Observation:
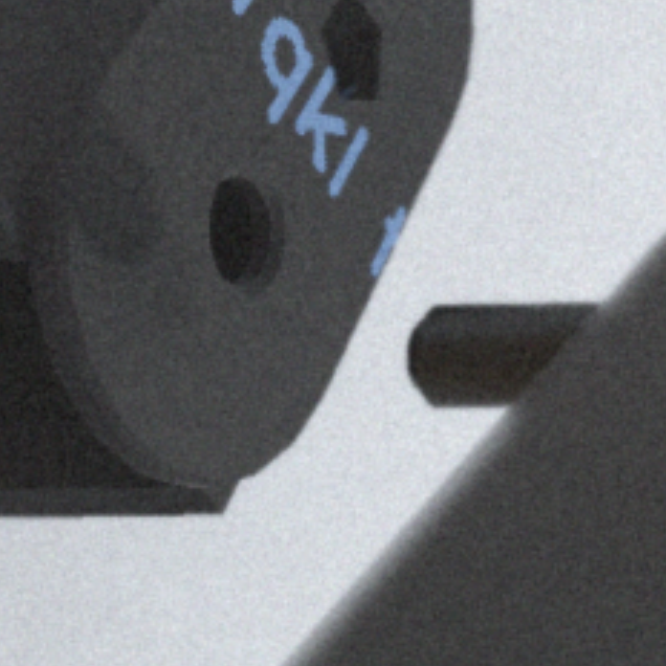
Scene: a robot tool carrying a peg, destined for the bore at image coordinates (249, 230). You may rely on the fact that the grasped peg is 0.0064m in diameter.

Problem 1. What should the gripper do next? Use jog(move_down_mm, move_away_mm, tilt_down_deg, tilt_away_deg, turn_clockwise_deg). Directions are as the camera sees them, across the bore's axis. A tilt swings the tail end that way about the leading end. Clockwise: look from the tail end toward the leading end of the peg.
jog(-7.9, 1.5, 0, 0, 0)
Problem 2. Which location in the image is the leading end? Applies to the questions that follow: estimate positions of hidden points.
[422, 356]
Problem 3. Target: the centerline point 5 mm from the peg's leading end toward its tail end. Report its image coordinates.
[504, 355]
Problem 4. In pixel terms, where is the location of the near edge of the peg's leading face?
[405, 358]
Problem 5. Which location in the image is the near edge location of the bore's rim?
[215, 228]
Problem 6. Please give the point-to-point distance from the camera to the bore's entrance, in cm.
10.2 cm
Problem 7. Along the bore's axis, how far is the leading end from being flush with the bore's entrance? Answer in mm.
11.4 mm
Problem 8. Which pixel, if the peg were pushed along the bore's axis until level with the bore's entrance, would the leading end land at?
[236, 359]
